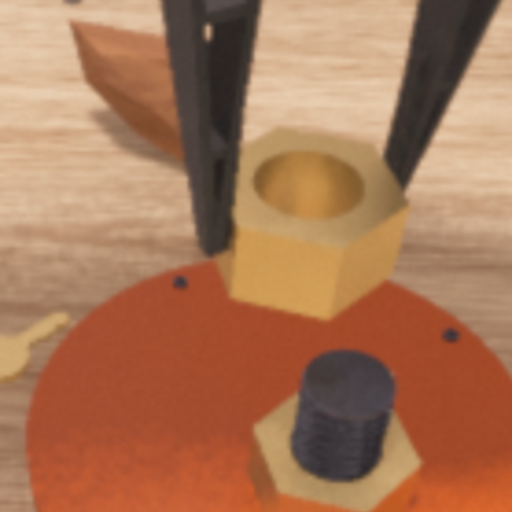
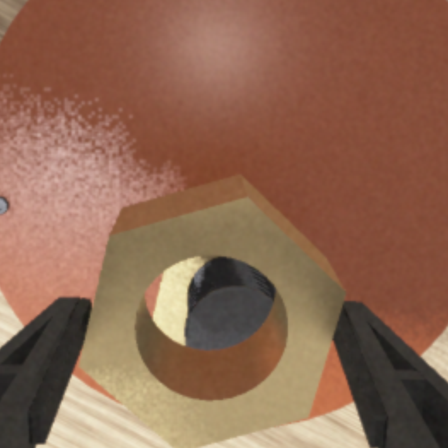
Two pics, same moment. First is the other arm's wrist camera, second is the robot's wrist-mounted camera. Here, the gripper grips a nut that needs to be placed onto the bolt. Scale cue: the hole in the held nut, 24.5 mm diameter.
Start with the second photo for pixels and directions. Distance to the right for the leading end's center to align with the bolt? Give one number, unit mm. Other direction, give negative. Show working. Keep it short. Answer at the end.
Leading end at (210, 288), bolt at (236, 336)
Gap along the axis ≈ 26.7 mm
Pushed straight on, it lands at (211, 250)
Its miss has a component of 22.4 px to the left
Scale that way ≈ 4.47 px/mm
Offset = 22.4 / 4.47 = 5.0 mm
Answer: 5.0
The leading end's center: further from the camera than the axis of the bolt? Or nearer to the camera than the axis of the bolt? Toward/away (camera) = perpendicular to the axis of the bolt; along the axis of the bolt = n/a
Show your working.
The second photo: leading end at (210, 288), bolt at (236, 336)
The first photo: leading end at (297, 255), bolt at (349, 381)
Let g be the gap along the axis, d the offset away from the second photo's camera, and s the offset to the right in the second photo
s ≈ -5.0 mm
In the second photo it looks -9.0 mm out along the axis: 0.37 g + 0.93 d + 0.04 s = -9.0
In the first photo it looks 26.3 mm out along the axis: 0.69 g - 0.52 d + 0.51 s = 26.3
Solving: g = 26.7 mm, d = -20.1 mm
Answer: nearer
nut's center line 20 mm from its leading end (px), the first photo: (308, 185)
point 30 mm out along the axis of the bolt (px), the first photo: (368, 289)
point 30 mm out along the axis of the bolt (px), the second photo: (240, 396)
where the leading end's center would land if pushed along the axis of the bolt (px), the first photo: (286, 336)
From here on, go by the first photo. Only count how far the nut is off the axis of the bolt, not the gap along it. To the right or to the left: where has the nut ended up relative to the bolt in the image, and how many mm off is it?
To the left, 17.2 mm
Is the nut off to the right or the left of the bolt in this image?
The left
